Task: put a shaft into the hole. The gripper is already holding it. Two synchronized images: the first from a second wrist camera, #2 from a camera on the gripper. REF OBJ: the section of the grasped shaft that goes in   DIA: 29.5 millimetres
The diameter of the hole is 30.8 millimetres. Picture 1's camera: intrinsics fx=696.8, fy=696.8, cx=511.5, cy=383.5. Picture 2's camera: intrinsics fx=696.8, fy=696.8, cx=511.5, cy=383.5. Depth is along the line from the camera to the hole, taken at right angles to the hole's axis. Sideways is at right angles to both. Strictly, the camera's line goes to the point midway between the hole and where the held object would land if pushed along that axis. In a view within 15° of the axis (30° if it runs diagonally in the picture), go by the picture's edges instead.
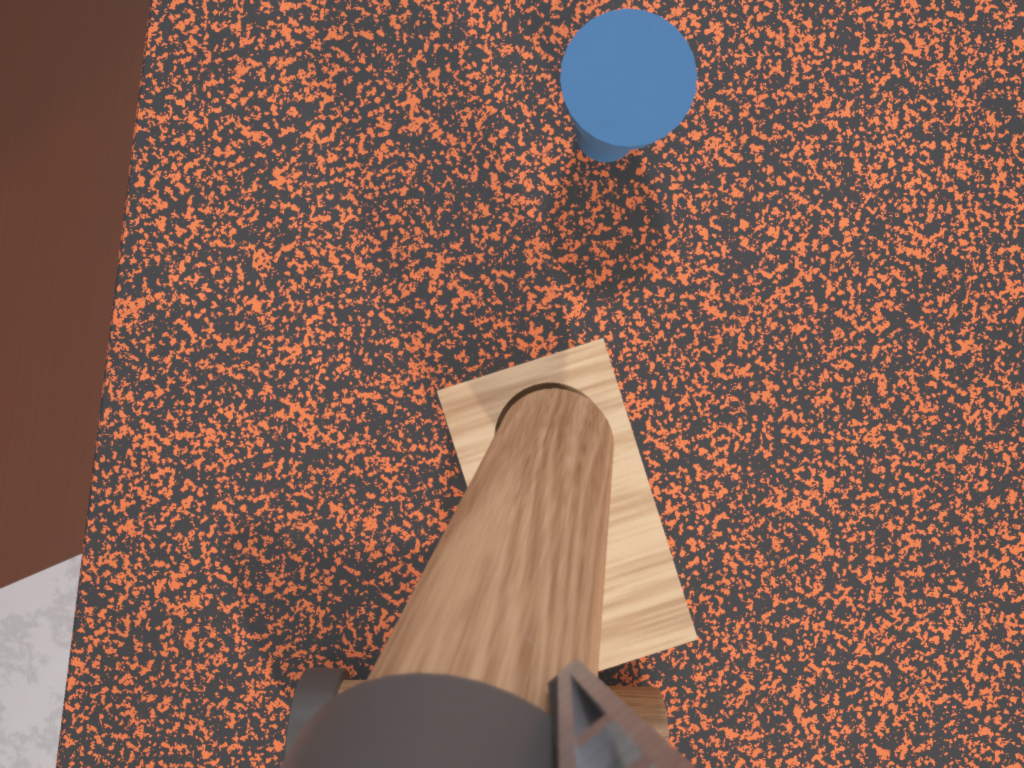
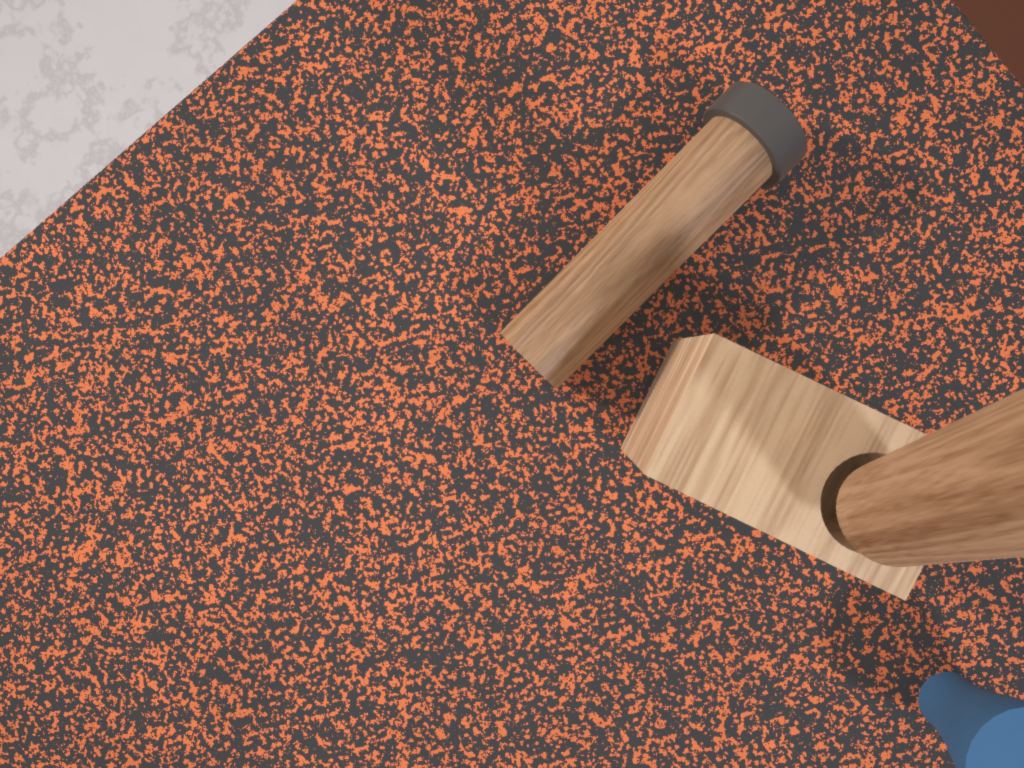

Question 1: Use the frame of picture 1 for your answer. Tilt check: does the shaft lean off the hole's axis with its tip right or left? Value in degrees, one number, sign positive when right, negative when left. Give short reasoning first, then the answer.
Tip at (555, 443)
50 mm back along its center line: (527, 542)
If it were straight, that would be at (575, 471)
The difference has a component of 47.6 px left
At about 5.41 px/mm, that's 47.6 / 5.41 = 8.8 mm
Its back end leans asin(8.8 / 50) = 10° that way, so its tip points right
Answer: 10
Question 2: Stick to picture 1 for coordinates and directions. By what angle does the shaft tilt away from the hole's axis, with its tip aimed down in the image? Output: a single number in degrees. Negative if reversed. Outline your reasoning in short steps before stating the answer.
Tip at (555, 443)
50 mm back along its center line: (527, 542)
If it were straight, that would be at (575, 471)
The difference has a component of 74.2 px down in the image
At about 5.4 px/mm, that's 74.2 / 5.4 = 13.7 mm
Its back end leans asin(13.7 / 50) = 16° that way, so its tip points up in the image
Answer: -16
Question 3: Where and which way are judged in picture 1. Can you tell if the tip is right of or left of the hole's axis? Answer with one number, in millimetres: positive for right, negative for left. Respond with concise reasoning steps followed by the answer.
Tip at (555, 443), hole at (550, 439)
Gap along the axis ≈ 11.9 mm
Pushed straight in, it lands at (552, 439)
Its miss has a component of 1.6 px right
Scale that way ≈ 3.68 px/mm
Offset = 1.6 / 3.68 = 0.4 mm
Answer: 0.4
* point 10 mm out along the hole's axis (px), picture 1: (553, 442)
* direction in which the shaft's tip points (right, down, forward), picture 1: [0.16, -0.29, 0.94]
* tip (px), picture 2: (891, 513)
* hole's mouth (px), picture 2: (872, 503)
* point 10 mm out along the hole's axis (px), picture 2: (889, 510)
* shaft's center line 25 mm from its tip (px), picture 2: (931, 502)
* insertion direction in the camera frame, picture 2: [0.04, -0.03, 1.00]
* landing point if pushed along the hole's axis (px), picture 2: (871, 504)
